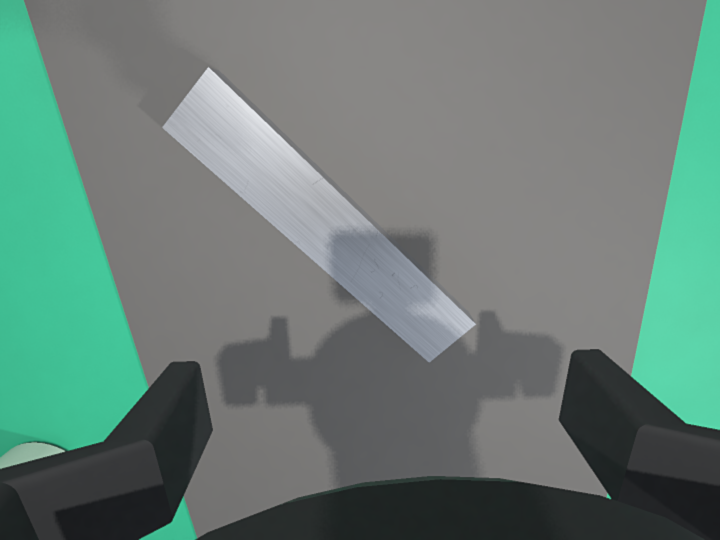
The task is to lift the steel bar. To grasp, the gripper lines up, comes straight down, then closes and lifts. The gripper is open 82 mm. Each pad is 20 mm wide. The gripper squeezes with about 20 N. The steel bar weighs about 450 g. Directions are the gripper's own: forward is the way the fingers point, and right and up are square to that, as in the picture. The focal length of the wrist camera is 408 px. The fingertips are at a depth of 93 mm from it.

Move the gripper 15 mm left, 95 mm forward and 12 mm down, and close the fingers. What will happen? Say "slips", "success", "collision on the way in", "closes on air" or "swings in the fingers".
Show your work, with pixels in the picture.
Open fingertips: [248, 283] and [428, 278]
Their height above the table: 8 mm
Way in: a finger hits the steel bar at [429, 279].
Answer: collision on the way in

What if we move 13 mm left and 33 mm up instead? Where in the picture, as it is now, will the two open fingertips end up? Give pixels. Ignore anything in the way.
[112, 266] and [524, 254]

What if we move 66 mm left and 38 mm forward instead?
[38, 324] and [298, 317]
